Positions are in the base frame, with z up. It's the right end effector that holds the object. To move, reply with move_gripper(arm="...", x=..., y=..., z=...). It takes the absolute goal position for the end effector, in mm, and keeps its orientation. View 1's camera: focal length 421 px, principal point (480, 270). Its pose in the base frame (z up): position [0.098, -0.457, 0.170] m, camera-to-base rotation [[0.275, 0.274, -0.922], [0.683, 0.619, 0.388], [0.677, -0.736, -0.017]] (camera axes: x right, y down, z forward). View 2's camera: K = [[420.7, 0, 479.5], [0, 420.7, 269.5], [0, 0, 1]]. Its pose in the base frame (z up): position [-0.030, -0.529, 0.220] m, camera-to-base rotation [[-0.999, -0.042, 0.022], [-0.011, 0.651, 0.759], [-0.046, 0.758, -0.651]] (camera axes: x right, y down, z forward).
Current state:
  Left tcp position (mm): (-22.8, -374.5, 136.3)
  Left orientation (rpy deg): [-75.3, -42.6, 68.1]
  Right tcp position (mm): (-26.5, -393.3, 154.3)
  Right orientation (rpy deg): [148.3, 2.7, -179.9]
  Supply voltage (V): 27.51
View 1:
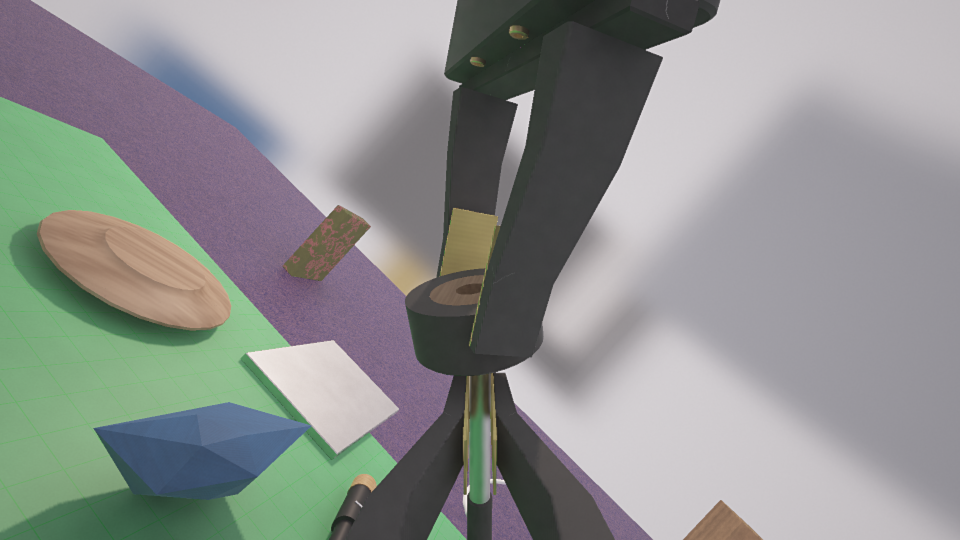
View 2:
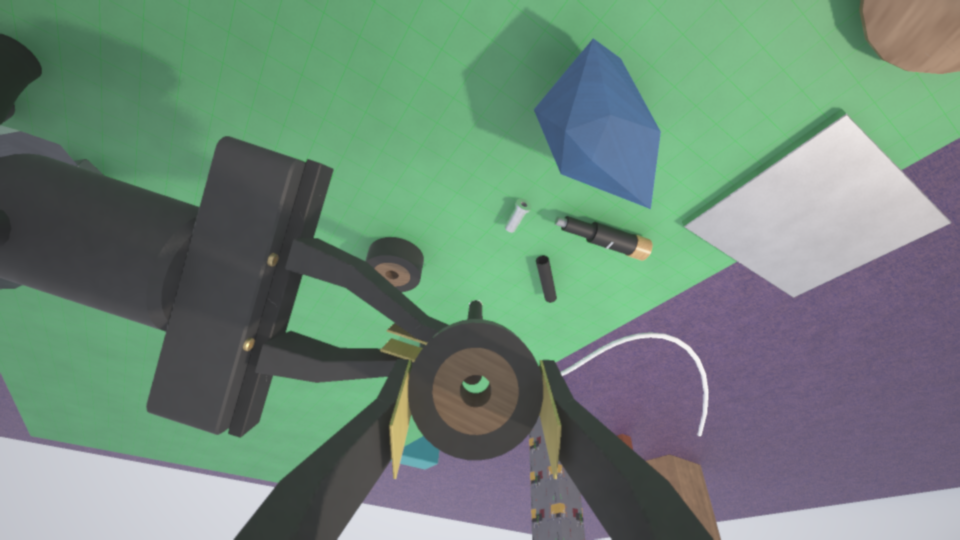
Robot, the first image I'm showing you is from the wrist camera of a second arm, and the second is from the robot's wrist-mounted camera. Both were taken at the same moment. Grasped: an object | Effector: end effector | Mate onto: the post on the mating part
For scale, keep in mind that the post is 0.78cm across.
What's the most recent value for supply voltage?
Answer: 27.51 V

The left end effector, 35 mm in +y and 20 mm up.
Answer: move_gripper(arm="left", x=-22.8, y=-339.5, z=156.3)

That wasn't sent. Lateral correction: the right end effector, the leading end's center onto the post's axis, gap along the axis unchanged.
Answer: move_gripper(arm="right", x=-25.1, y=-393.4, z=154.3)
